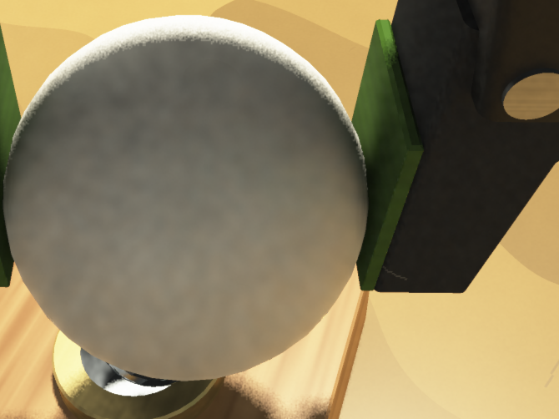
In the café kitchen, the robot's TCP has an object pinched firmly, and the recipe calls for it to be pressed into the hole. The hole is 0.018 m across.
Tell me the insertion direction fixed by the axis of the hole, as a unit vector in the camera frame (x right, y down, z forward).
[0.08, 0.72, 0.69]
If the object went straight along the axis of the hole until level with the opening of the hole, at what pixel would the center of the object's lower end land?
[154, 345]
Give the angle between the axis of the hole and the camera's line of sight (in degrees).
36
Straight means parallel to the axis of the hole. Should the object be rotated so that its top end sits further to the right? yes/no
no
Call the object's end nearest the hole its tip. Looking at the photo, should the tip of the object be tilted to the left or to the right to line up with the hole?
To the right.
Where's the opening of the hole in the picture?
[138, 344]
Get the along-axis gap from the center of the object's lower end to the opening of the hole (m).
0.0026
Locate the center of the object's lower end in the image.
[152, 334]
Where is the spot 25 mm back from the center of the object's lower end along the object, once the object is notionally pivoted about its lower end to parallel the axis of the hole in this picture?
[131, 216]
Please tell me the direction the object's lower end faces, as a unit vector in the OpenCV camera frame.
[-0.12, 0.52, 0.84]
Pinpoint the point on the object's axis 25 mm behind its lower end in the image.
[170, 258]
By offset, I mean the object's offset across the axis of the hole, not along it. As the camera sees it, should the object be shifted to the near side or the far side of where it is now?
the far side
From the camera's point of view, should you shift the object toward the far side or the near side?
The far side
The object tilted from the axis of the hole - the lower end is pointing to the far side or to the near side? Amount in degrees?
17° to the far side
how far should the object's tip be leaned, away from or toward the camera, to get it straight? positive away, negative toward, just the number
-17°
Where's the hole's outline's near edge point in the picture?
[147, 394]
